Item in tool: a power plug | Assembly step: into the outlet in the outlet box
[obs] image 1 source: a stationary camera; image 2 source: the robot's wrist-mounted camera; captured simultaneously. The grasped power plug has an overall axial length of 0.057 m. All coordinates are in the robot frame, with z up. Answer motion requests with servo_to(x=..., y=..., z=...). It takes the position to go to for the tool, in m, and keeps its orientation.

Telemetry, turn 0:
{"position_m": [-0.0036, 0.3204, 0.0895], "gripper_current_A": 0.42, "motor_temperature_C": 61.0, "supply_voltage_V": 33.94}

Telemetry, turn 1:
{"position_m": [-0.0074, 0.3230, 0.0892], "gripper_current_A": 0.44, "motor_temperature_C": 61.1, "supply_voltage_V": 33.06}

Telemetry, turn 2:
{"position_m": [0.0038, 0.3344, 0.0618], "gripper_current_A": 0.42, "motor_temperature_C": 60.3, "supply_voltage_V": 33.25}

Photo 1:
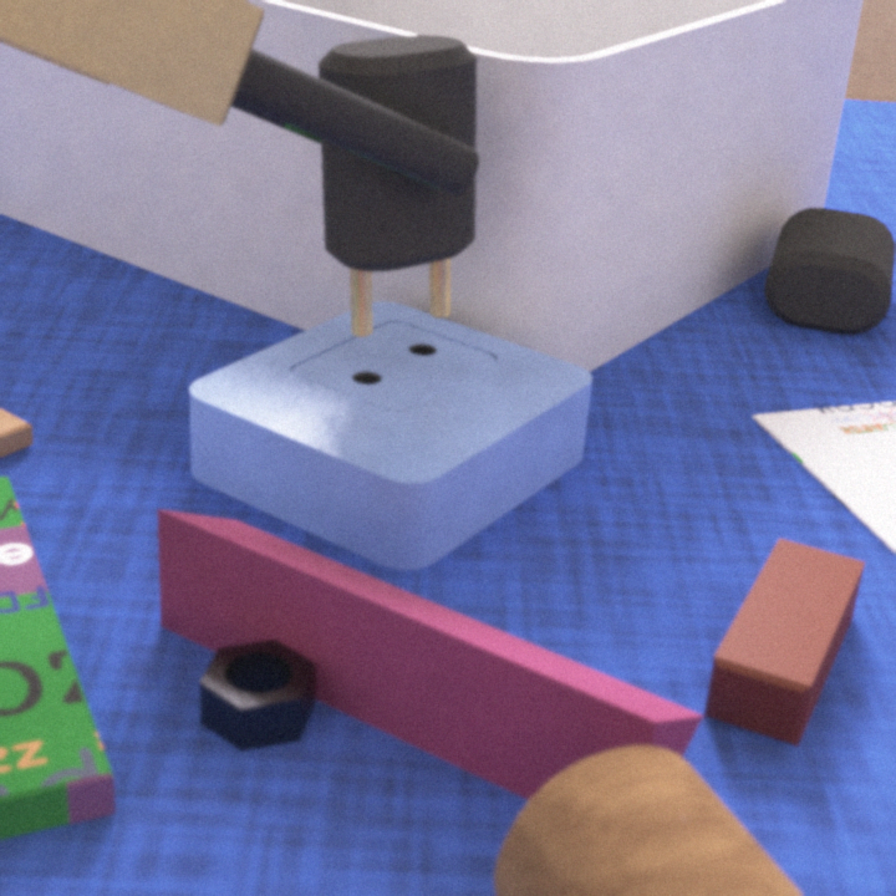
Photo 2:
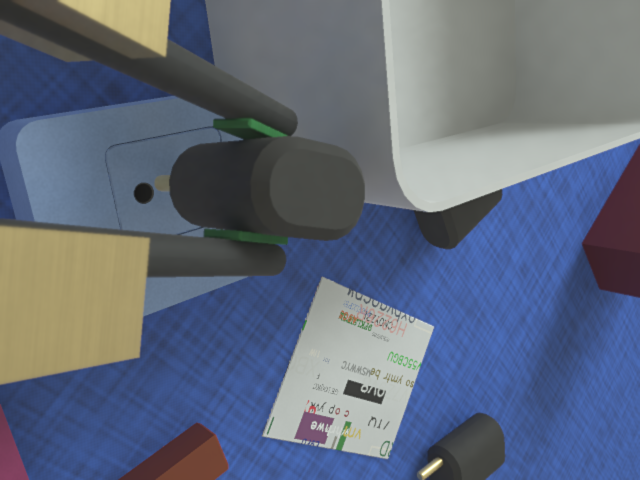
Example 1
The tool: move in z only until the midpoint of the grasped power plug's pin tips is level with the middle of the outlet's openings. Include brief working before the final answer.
Now at [0.0038, 0.3344, 0.0618]
Move by [0.0000, 0.0000, -0.0084]
x: 0.0038 + 0.0000 = 0.0038
y: 0.3344 + 0.0000 = 0.3344
z: 0.0618 - 0.0084 = 0.0534
=> servo_to(x=0.0038, y=0.3344, z=0.0534)
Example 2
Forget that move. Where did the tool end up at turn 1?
[-0.0074, 0.3230, 0.0892]
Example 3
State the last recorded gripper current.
0.42 A
